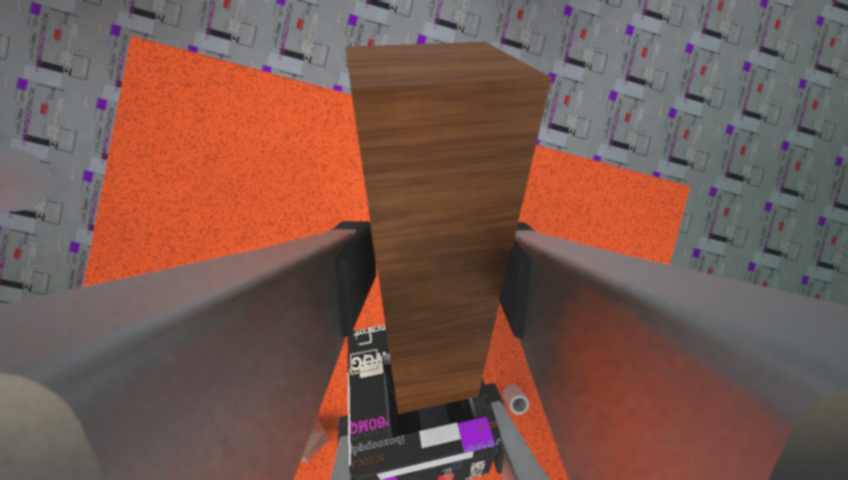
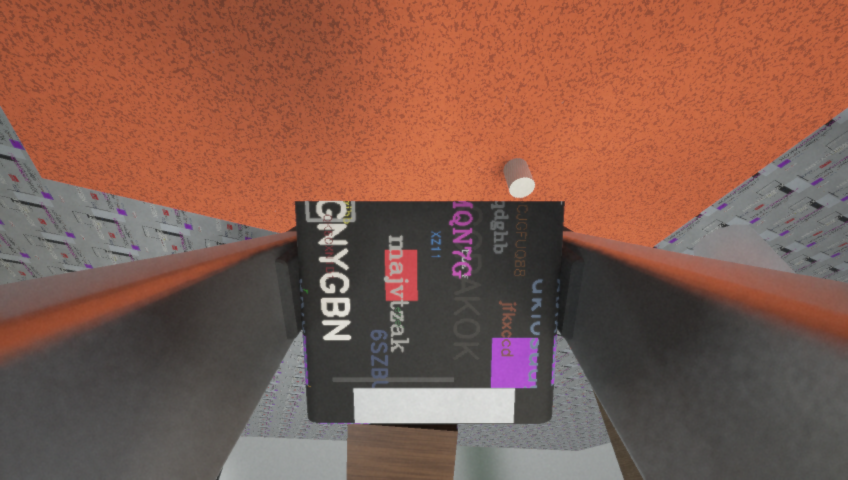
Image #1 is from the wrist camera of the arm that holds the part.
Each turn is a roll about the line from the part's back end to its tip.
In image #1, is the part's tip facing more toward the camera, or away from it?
Away

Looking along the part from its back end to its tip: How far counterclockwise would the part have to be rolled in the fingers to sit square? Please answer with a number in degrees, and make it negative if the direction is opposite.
-13
